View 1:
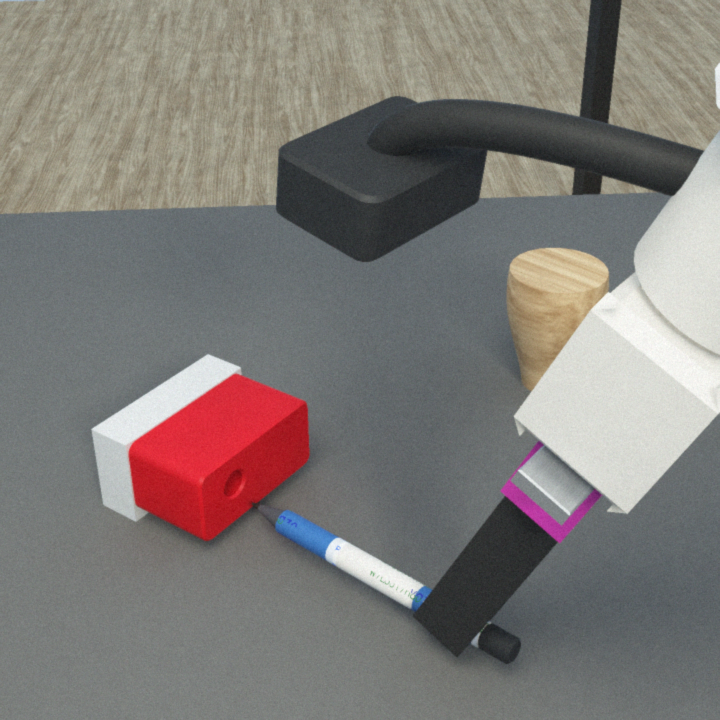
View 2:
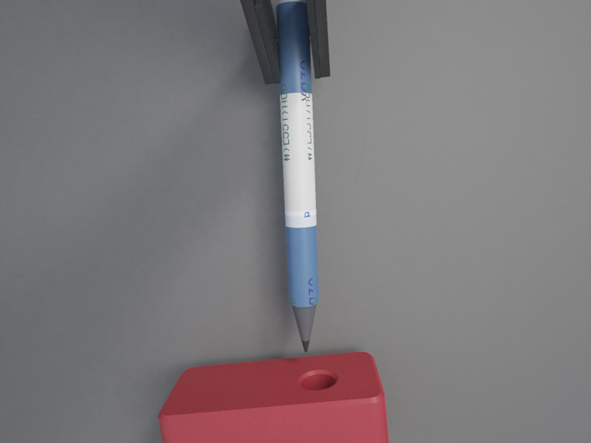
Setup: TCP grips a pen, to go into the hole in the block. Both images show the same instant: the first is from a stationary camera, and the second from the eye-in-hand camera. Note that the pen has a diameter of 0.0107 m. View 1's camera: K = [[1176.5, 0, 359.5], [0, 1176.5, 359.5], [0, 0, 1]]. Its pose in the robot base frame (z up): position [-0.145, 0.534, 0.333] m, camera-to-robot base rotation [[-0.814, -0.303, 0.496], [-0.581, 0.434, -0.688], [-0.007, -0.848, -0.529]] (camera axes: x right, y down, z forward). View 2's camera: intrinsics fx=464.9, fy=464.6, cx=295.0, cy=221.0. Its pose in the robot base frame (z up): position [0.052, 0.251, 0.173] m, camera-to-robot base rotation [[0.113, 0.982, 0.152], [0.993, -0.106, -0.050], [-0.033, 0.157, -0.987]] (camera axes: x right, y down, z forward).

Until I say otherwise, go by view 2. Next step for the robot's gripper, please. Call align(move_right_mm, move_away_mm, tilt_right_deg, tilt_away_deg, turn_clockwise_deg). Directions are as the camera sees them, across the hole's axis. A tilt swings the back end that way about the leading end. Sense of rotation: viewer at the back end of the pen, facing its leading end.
align(3.0, -10.2, -4, 0, 0)
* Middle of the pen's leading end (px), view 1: (252, 503)
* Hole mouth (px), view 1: (235, 484)
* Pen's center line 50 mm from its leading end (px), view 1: (341, 553)
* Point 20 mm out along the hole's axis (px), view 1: (271, 501)
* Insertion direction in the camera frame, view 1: [-0.81, -0.30, 0.50]
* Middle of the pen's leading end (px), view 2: (306, 351)
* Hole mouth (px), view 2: (317, 379)
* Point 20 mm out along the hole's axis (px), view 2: (311, 323)
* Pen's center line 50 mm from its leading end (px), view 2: (300, 213)
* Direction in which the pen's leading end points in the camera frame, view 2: [0.04, 0.99, 0.14]
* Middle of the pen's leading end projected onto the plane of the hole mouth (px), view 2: (307, 366)
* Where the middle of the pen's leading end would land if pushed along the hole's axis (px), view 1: (241, 498)
